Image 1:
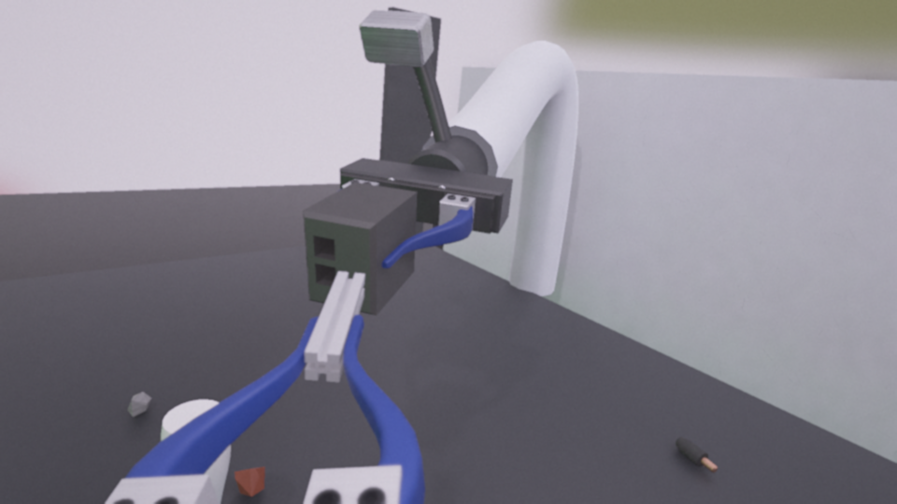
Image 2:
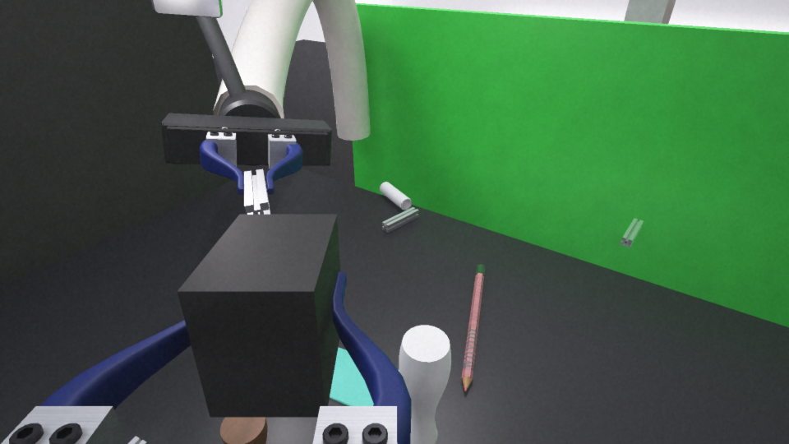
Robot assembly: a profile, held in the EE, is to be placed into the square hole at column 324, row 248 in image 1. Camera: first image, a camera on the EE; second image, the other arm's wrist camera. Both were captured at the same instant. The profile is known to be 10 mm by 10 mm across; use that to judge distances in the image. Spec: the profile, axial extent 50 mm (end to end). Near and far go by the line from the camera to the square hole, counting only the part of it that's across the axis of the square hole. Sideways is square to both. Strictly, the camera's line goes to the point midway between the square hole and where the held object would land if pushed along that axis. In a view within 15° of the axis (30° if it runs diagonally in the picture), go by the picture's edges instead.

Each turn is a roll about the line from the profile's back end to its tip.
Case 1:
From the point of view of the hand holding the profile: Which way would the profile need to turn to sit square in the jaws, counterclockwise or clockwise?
counterclockwise
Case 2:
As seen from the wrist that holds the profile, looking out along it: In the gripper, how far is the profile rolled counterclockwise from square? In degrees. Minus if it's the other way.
-9
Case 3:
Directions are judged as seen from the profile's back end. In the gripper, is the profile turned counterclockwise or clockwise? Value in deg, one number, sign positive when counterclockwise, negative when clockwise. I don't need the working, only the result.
-9
